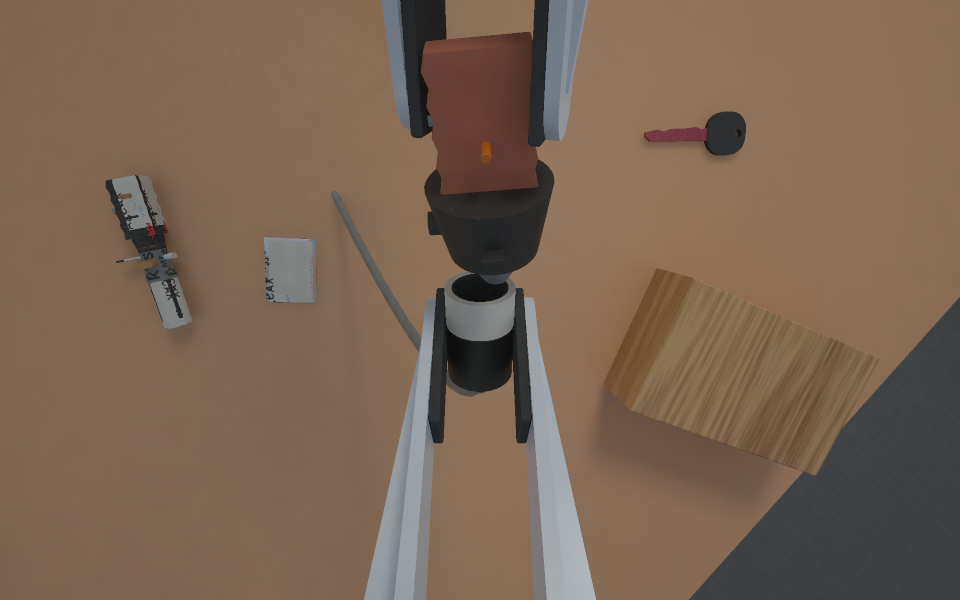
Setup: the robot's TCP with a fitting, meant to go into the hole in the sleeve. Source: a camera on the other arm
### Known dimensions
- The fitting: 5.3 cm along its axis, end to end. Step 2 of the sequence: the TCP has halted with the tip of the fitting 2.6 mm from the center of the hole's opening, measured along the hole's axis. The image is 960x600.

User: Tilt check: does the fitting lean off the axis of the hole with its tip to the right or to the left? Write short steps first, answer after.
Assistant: Tip at (496, 275)
50 mm back along its center line: (479, 58)
If it were straight, that would be at (500, 45)
The difference has a component of 21.4 px to the left
At about 5.49 px/mm, that's 21.4 / 5.49 = 3.9 mm
Its back end leans asin(3.9 / 50) = 4° that way, so its tip points to the right
Answer: right
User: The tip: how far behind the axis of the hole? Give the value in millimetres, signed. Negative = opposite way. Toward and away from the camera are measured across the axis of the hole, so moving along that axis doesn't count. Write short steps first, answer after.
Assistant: Tip at (496, 275), hole at (480, 287)
Gap along the axis ≈ 2.6 mm
Pushed straight in, it lands at (495, 284)
Its miss has a component of 2.5 px away from the viewer
Scale that way ≈ 2.01 px/mm
Offset = 2.5 / 2.01 = 1.2 mm
Answer: +1.2
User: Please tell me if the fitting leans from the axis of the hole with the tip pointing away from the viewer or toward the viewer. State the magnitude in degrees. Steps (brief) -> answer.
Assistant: If it were straight, the fitting would be seen about 62° from end-on
It's seen about 49° from end-on
Its back end leans 62 - 49 = 13° toward the viewer, so its tip points away from the viewer
Answer: away, 13 deg
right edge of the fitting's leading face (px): (509, 274)
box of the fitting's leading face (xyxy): [482, 266, 509, 284]
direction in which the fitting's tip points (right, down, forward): [0.08, 0.72, 0.69]
